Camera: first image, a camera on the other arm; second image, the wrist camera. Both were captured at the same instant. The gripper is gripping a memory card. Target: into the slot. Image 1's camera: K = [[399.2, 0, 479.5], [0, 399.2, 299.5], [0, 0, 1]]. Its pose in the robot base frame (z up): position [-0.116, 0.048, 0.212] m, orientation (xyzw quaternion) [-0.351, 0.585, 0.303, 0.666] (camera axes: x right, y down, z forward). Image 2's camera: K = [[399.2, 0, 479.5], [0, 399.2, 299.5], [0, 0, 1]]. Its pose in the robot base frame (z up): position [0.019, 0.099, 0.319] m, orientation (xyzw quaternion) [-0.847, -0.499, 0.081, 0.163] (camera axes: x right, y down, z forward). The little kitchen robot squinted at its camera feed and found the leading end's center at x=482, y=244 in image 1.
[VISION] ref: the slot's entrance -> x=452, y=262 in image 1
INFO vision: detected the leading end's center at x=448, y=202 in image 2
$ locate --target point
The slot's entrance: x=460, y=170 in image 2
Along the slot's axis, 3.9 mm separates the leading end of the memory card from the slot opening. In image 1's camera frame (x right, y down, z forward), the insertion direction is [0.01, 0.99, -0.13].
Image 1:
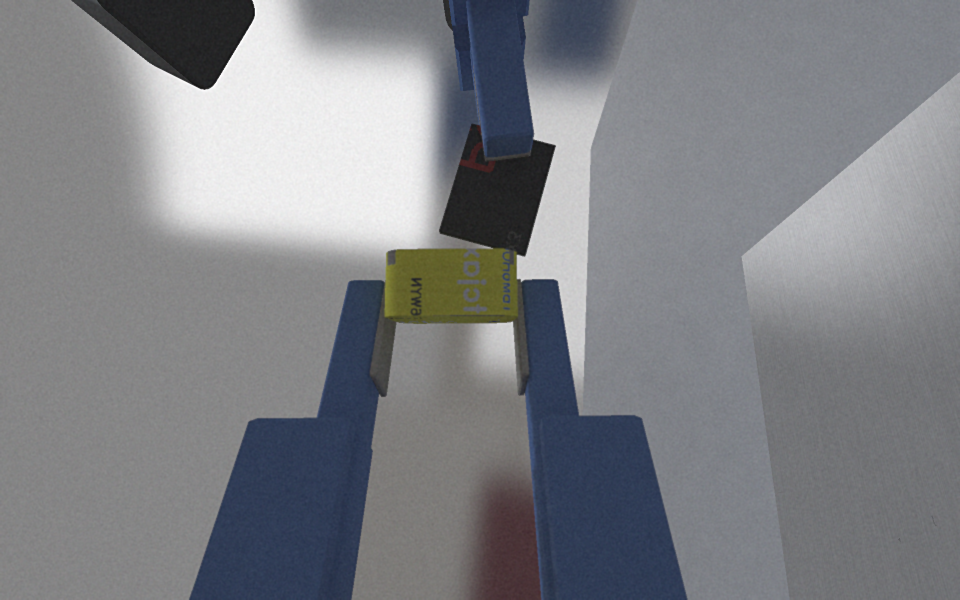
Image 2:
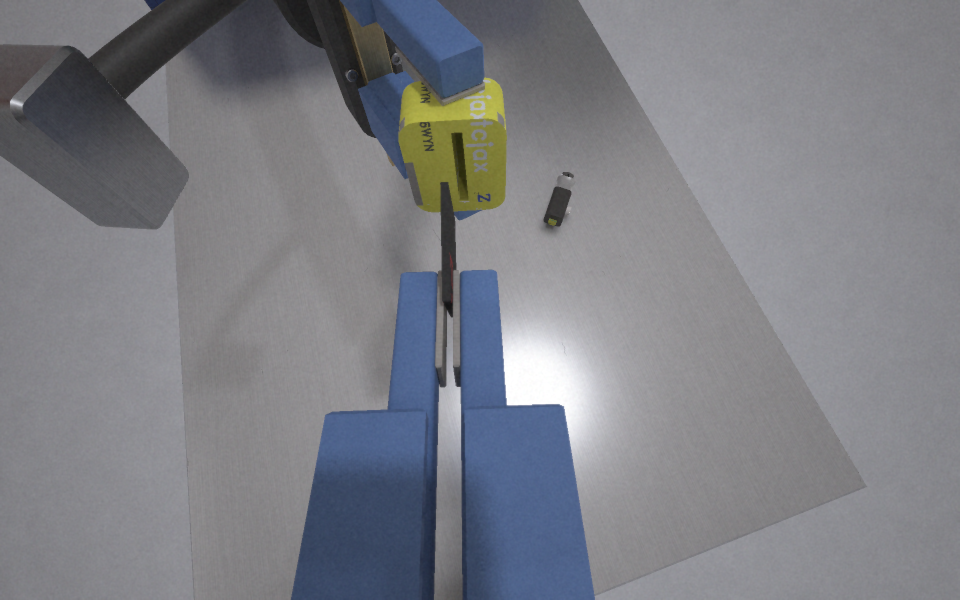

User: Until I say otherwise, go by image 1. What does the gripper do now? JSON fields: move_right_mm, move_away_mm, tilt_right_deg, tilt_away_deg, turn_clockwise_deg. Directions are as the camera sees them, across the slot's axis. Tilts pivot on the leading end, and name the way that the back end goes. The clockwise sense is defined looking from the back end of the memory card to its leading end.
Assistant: {"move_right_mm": -8.1, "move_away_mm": 4.5, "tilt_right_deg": -16, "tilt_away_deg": 1, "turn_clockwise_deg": -1}
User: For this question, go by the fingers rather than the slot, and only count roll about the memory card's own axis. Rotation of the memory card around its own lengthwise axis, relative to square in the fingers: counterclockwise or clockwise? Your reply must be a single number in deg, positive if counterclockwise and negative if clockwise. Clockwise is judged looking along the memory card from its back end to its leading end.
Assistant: 1
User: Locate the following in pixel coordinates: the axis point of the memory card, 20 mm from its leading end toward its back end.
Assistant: x=501, y=175
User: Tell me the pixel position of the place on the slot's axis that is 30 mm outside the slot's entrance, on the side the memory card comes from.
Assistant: x=452, y=159
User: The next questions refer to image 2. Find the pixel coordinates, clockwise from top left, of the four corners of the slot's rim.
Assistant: x=451, y=132, x=462, y=132, x=468, y=200, x=459, y=201
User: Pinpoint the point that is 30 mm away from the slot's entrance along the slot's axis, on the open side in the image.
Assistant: x=462, y=260
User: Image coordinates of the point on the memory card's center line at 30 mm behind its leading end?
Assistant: x=450, y=303
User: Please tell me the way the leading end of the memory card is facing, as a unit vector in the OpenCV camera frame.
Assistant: [-0.04, -0.98, 0.21]
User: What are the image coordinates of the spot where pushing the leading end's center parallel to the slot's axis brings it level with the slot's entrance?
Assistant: x=448, y=192
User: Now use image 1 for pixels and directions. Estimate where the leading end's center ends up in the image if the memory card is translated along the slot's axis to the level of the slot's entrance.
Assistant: x=482, y=258
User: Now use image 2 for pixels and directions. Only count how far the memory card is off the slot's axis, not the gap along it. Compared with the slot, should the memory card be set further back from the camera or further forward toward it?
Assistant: Further forward
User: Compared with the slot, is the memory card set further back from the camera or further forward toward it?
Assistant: Further back
